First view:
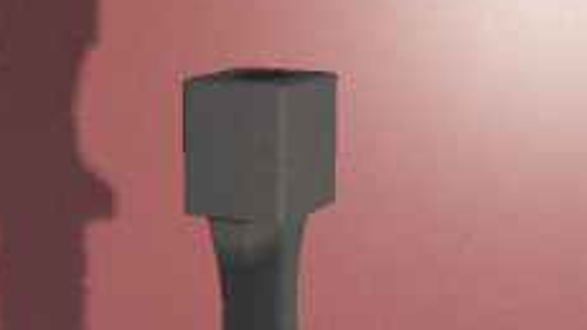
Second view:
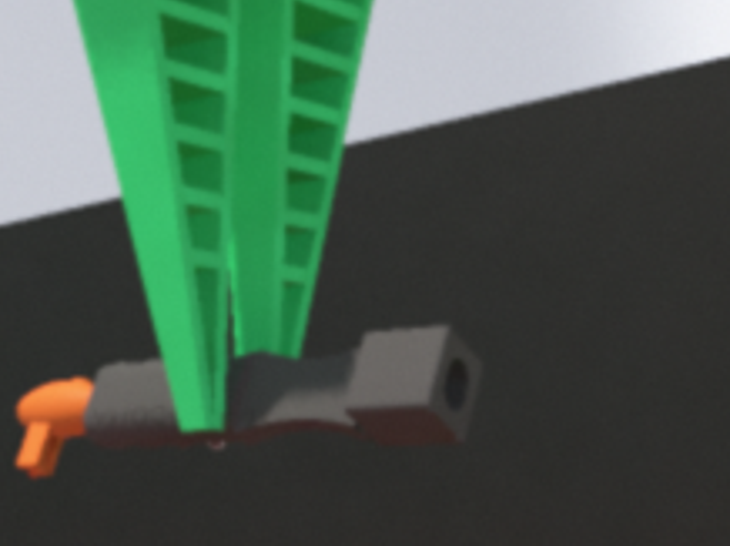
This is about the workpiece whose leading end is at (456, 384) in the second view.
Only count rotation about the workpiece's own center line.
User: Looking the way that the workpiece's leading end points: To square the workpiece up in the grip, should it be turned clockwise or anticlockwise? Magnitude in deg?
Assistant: 27 deg clockwise
